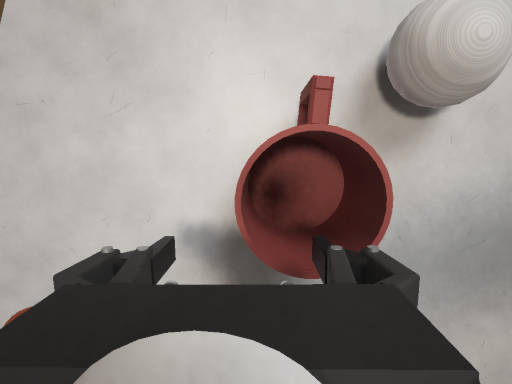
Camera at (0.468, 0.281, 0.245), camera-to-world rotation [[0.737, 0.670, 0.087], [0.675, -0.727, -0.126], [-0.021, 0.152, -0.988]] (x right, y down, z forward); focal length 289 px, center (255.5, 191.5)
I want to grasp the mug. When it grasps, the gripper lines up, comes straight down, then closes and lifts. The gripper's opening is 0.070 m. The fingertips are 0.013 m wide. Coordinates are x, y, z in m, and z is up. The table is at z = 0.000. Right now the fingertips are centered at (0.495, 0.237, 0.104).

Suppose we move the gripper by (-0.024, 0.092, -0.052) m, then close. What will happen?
It's held firmly, and lifts cleanly.
